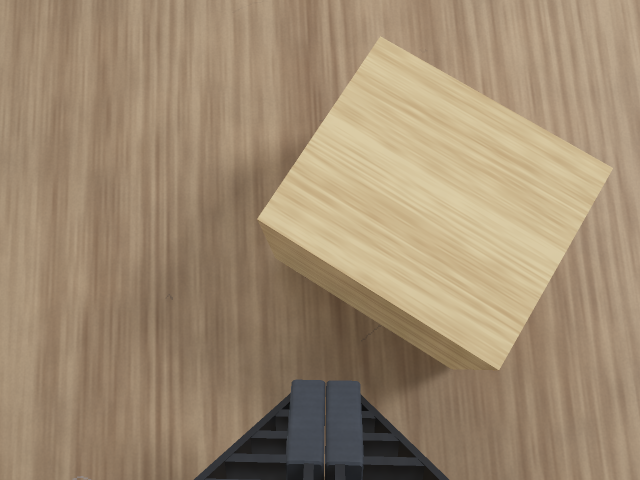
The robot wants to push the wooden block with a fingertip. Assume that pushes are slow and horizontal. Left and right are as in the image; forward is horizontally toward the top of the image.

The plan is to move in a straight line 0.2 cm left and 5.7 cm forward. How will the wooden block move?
It slides, and turns clockwise by about 30° (seen from above).
